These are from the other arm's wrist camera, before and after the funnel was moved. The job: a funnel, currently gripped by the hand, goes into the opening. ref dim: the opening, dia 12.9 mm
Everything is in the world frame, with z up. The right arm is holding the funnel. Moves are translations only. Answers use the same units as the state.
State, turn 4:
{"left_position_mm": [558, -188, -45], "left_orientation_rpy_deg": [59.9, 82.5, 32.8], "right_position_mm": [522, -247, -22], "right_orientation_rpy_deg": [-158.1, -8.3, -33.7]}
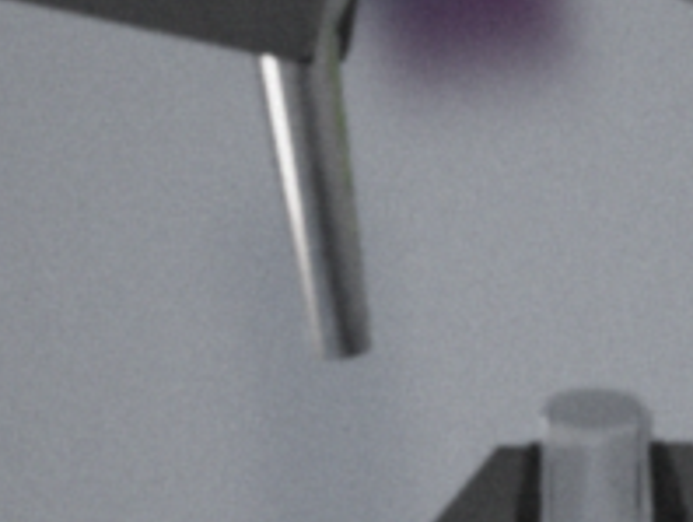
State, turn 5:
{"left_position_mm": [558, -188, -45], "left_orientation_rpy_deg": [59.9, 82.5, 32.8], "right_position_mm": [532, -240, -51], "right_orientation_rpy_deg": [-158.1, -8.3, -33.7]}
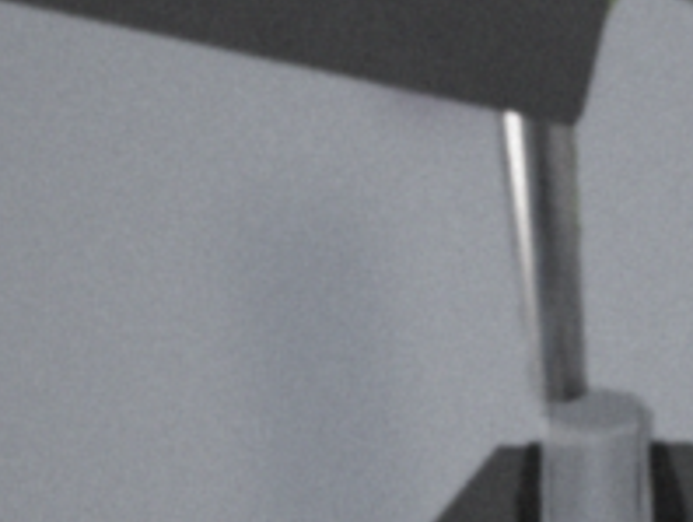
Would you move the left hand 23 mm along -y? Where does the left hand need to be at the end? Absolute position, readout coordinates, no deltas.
[558, -211, -45]
